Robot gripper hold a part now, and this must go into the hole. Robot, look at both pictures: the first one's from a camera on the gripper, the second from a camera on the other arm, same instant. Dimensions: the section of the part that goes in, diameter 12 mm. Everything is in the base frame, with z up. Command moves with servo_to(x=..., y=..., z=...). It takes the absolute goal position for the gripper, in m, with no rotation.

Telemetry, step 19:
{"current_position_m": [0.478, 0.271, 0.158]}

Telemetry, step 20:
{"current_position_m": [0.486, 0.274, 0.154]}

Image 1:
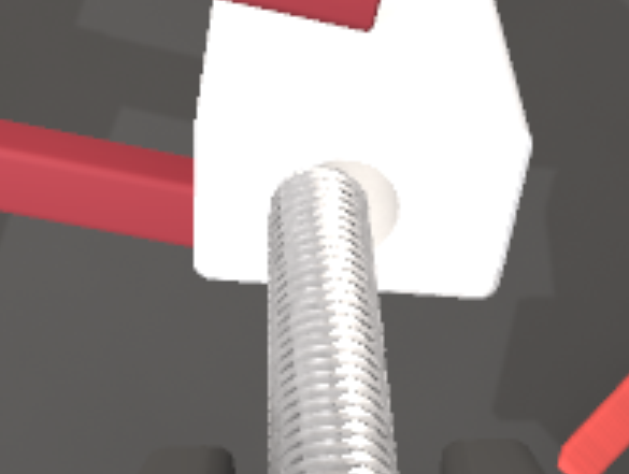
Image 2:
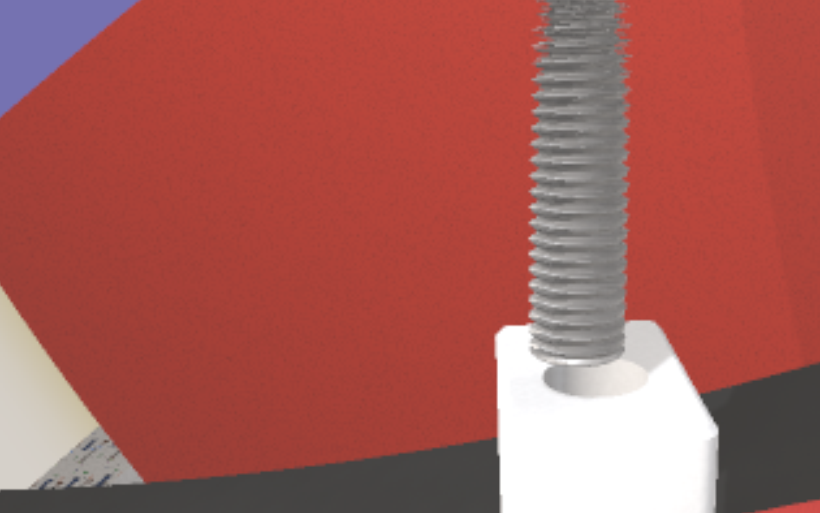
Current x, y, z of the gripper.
[0.486, 0.274, 0.154]
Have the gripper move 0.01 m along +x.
servo_to(x=0.496, y=0.274, z=0.154)
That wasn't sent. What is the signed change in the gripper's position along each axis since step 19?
[0.008, 0.003, -0.004]
